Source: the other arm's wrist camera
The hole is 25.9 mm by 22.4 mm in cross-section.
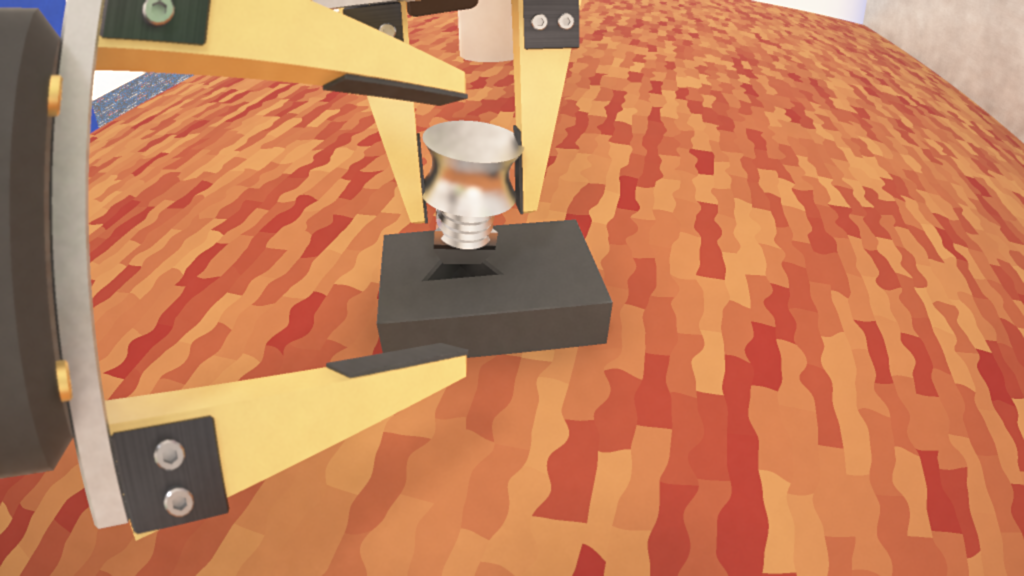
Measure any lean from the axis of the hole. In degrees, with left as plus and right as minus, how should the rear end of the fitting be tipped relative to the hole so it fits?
+8°
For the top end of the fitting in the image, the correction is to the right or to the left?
left
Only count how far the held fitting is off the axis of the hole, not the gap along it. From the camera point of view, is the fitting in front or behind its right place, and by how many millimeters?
In front, 2.1 mm
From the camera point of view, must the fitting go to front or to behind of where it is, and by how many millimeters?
To behind, 2.1 mm
